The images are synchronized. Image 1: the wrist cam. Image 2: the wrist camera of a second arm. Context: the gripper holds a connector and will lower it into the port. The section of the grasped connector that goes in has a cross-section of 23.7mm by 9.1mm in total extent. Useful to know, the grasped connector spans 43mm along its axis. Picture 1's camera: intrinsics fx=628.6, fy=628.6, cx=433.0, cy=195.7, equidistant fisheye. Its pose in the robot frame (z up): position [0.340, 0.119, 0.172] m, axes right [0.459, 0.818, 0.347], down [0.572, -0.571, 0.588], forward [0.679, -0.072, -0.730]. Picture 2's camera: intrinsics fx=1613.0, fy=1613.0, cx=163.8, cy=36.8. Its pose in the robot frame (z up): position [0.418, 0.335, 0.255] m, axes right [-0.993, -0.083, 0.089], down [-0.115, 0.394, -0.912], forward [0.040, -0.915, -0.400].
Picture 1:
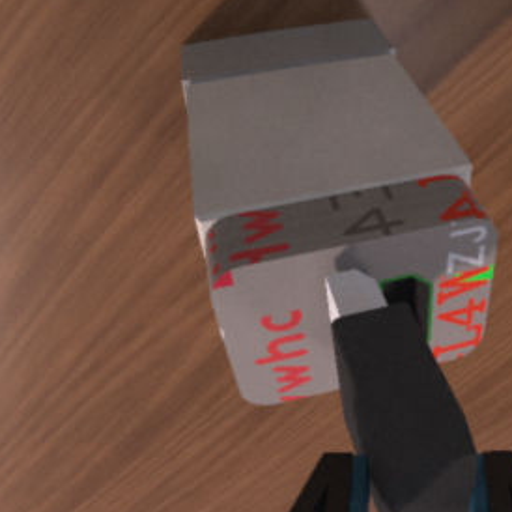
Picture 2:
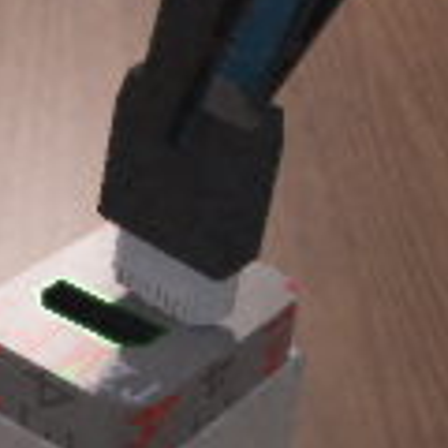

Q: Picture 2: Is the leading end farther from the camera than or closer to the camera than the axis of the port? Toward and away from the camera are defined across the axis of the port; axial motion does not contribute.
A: Farther
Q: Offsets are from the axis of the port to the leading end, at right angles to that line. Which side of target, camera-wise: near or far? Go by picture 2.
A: Far.
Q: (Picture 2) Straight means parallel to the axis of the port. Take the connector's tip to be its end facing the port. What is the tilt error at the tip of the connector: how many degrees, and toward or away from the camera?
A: 3° away from the camera
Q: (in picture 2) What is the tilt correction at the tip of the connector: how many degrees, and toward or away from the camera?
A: 3° toward the camera
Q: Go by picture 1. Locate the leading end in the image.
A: (354, 317)
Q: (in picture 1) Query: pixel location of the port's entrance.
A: (405, 319)
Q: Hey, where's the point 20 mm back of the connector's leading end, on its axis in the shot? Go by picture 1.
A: (386, 397)
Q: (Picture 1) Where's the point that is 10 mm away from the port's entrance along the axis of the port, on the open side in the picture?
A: (422, 356)
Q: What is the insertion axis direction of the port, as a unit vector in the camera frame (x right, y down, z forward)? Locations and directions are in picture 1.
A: [-0.35, -0.59, 0.73]
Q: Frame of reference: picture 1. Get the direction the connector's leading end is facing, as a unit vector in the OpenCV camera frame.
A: [-0.35, -0.52, 0.78]
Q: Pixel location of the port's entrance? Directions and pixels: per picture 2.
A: (95, 314)
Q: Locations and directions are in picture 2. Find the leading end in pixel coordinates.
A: (165, 293)
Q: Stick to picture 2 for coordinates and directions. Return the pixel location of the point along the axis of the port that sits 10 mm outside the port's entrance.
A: (99, 267)
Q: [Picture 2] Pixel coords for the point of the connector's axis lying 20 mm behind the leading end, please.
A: (183, 201)
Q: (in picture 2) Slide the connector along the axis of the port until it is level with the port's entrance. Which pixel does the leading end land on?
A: (164, 305)
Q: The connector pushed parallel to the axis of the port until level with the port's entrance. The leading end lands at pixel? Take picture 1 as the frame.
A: (350, 308)
